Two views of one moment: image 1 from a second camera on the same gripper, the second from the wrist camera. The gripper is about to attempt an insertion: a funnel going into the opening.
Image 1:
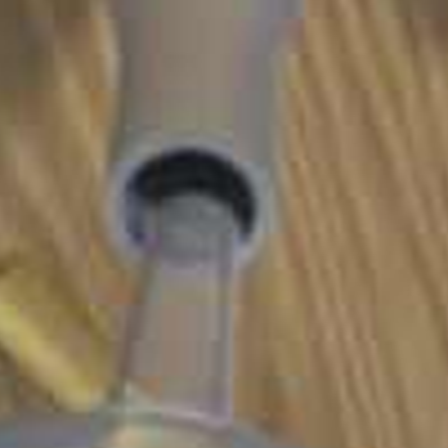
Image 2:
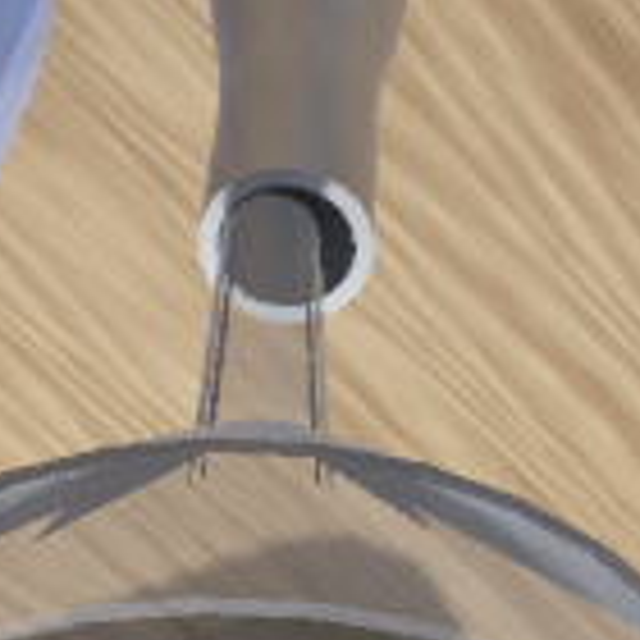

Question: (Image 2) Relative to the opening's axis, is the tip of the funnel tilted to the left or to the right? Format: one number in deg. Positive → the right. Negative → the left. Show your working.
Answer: Tip at [270, 238]
30 mm back along its center line: [260, 484]
If it were straight, that would be at [245, 493]
The difference has a component of 14.2 px to the right
At about 15.85 px/mm, that's 14.2 / 15.85 = 0.9 mm
Its rear end leans asin(0.9 / 30) = 2° that way, so its tip points to the left
Answer: -2
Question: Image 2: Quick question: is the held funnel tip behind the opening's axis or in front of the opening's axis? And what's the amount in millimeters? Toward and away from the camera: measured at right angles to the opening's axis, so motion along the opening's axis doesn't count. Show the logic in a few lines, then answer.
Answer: Image 2: tip at [270, 238], opening at [286, 247]
Image 1: tip at [192, 235], opening at [188, 207]
Let g be the gap along the axis, d the offset away from image 2's camera, and s the offset to the right in image 2
s ≈ -1.2 mm
In image 2 it looks -0.6 mm out along the axis: 0.53 g + 0.85 d + 0.01 s = -0.6
In image 1 it looks 2.1 mm out along the axis: 0.51 g - 0.76 d - 0.41 s = 2.1
Solving: g = 1.1 mm, d = -1.4 mm
Answer: 1.4 mm in front
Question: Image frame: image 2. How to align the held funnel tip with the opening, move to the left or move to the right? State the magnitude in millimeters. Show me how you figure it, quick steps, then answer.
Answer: Tip at [270, 238], opening at [286, 247]
Gap along the axis ≈ 1.1 mm
Pushed straight in, it lands at [271, 230]
Its miss has a component of 16.4 px to the left
Scale that way ≈ 13.23 px/mm
Offset = 16.4 / 13.23 = 1.2 mm
Answer: 1.2 mm right
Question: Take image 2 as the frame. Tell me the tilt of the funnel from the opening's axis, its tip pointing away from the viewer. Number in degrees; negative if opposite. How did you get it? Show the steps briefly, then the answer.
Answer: Tip at [270, 238]
30 mm back along its center line: [260, 484]
If it were straight, that would be at [245, 493]
The difference has a component of 9.4 px toward the viewer
At about 12.31 px/mm, that's 9.4 / 12.31 = 0.8 mm
Its rear end leans asin(0.8 / 30) = 2° that way, so its tip points away from the viewer
Answer: 2
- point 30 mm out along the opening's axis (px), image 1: [173, 432]
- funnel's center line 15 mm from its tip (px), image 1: [178, 343]
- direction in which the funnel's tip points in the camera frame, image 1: [-0.01, -0.51, 0.86]
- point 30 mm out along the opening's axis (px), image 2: [264, 500]
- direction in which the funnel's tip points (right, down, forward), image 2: [0.01, -0.69, 0.72]
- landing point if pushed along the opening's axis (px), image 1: [193, 228]
